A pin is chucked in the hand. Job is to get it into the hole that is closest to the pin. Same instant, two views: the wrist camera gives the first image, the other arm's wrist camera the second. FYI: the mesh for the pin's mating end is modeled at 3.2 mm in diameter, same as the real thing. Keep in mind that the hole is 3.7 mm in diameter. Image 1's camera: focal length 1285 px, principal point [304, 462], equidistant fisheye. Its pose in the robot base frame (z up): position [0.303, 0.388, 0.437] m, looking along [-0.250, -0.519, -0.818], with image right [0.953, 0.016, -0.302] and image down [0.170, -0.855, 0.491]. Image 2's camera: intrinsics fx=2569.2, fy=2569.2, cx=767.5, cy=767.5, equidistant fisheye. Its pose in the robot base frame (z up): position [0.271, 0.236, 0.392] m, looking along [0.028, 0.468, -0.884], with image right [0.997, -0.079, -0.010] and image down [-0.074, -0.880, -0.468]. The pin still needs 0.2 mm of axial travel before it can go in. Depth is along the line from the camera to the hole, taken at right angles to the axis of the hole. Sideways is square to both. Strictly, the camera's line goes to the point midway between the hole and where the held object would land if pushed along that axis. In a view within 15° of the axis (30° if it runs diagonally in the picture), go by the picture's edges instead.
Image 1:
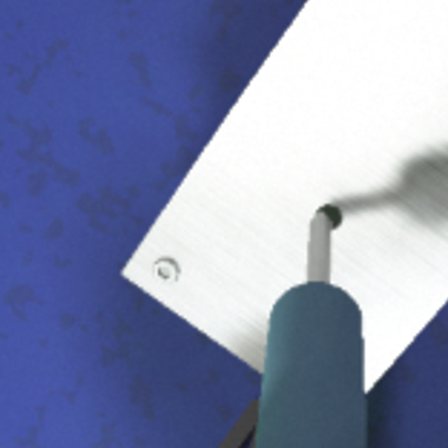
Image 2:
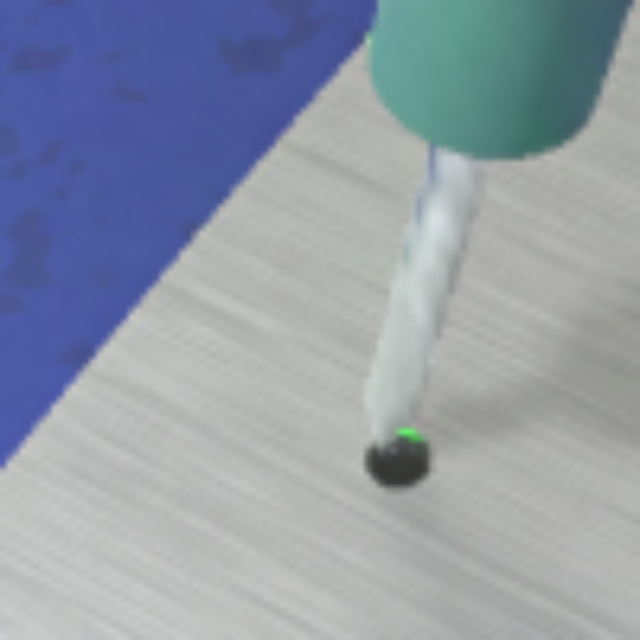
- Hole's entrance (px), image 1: [328, 217]
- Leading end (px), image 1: [321, 212]
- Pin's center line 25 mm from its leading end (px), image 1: [317, 289]
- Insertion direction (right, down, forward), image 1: [0.23, -0.54, 0.81]
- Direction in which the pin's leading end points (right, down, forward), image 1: [0.03, -0.56, 0.83]
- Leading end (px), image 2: [380, 446]
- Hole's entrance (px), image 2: [398, 459]
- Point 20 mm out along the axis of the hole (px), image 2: [377, 256]
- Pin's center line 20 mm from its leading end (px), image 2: [435, 245]
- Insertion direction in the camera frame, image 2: [-0.07, 0.43, 0.90]
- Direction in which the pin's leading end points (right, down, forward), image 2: [-0.27, 0.43, 0.86]
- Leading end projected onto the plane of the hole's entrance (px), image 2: [380, 448]
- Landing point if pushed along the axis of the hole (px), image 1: [321, 211]

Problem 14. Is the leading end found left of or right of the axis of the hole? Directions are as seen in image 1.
Left

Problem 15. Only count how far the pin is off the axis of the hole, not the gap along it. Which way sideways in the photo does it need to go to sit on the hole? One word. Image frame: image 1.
right

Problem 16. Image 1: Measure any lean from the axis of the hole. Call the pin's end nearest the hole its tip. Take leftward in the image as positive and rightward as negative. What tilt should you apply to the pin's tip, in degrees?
-11°

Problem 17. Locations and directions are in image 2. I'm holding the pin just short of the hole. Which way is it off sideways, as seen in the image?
Left.
